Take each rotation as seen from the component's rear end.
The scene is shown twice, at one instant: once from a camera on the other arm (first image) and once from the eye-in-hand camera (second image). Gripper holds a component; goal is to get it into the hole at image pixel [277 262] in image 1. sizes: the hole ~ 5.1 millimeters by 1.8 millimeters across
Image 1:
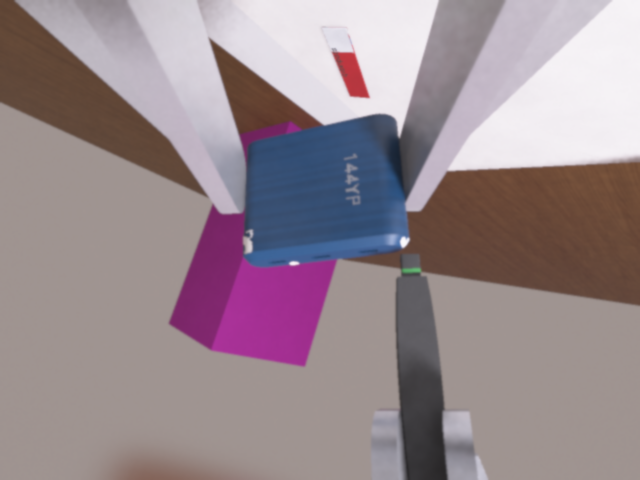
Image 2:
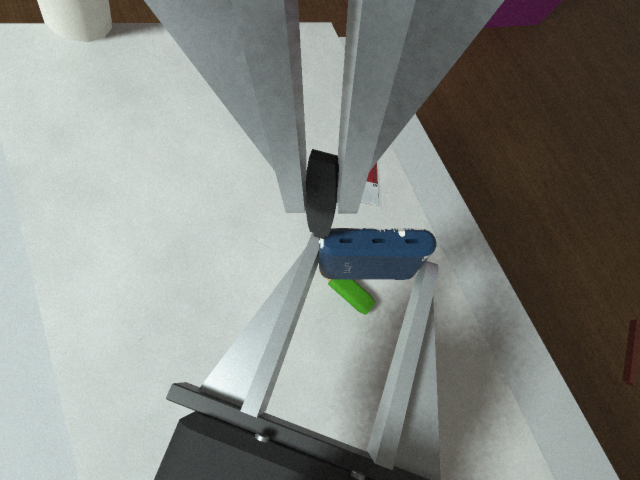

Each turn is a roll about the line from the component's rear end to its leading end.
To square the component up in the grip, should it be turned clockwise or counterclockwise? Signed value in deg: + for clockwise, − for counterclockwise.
-16
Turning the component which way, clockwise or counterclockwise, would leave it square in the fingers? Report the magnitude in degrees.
Counterclockwise, 16°
